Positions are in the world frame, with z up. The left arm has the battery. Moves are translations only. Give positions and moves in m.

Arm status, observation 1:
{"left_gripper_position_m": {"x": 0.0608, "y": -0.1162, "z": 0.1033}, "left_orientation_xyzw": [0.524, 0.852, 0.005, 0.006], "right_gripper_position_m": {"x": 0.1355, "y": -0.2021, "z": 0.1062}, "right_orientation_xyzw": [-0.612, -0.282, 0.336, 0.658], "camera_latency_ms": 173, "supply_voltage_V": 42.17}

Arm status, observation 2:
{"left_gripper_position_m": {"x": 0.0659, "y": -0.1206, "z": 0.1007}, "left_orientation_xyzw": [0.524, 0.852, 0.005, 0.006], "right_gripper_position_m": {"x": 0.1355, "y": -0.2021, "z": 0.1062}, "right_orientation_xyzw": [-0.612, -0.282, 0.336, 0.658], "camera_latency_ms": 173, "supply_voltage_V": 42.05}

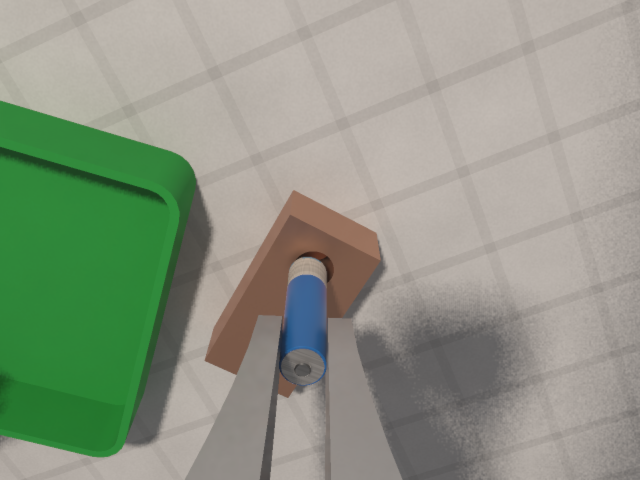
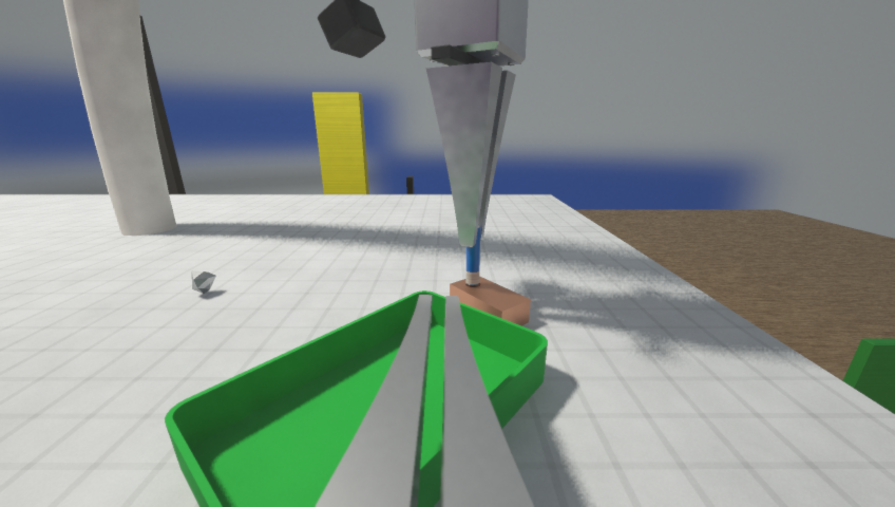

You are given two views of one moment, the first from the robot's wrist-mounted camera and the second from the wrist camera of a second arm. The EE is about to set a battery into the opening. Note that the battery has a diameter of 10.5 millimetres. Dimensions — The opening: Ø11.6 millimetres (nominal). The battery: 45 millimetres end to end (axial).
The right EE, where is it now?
{"x": 0.1355, "y": -0.2021, "z": 0.1062}
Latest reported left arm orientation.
[0.524, 0.852, 0.005, 0.006]
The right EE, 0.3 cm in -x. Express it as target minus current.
{"x": -0.0030, "y": 0.0000, "z": 0.0000}
